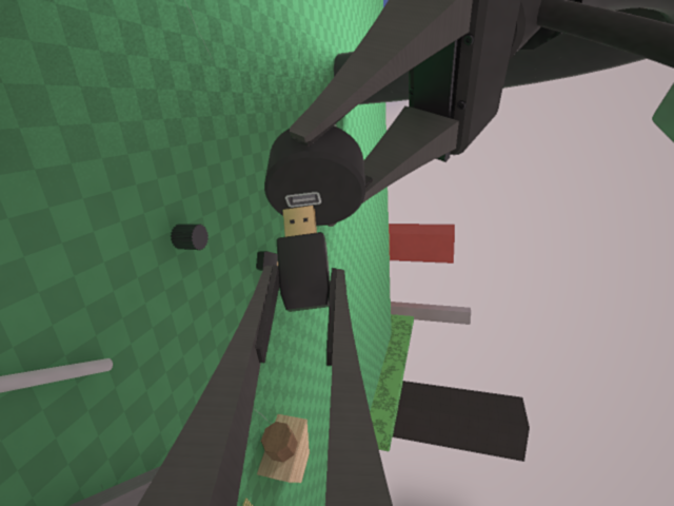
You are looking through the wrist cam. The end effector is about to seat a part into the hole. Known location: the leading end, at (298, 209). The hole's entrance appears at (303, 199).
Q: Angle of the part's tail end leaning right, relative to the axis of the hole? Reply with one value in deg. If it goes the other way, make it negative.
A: 9

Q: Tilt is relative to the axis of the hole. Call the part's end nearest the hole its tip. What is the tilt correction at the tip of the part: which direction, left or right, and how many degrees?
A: Right, 9°

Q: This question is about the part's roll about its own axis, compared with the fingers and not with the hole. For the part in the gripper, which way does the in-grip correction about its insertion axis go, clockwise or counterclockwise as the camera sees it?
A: clockwise

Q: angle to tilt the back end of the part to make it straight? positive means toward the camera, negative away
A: +20°

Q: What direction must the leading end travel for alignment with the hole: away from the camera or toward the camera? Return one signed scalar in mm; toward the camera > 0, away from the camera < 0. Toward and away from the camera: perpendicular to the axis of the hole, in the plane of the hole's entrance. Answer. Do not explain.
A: -4

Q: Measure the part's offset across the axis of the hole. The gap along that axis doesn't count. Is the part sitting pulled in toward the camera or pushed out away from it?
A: Pulled in toward the camera, 4 mm.
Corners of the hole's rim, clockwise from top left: (287, 197), (317, 193), (319, 202), (290, 205)
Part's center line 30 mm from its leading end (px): (305, 283)
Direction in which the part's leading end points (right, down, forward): [-0.11, -0.96, 0.27]
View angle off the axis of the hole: 45°
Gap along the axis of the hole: 9 mm
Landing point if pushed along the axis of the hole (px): (300, 193)
